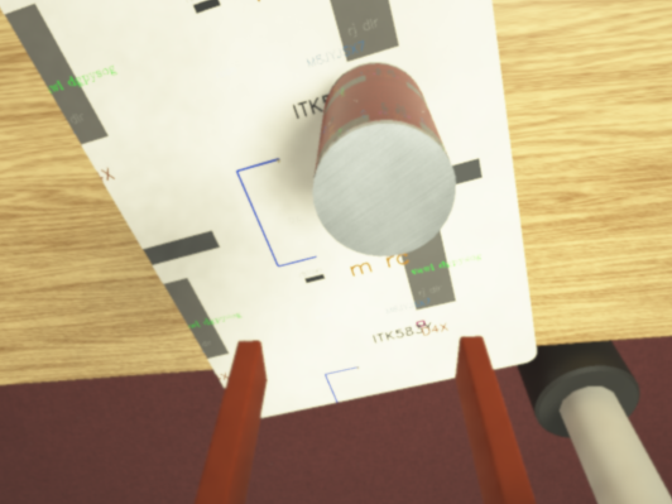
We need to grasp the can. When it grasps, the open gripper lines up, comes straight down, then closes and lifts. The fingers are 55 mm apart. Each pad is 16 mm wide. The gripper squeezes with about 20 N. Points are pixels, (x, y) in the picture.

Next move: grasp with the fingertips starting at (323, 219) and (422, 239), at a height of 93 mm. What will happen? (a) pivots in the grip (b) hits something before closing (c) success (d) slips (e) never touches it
d
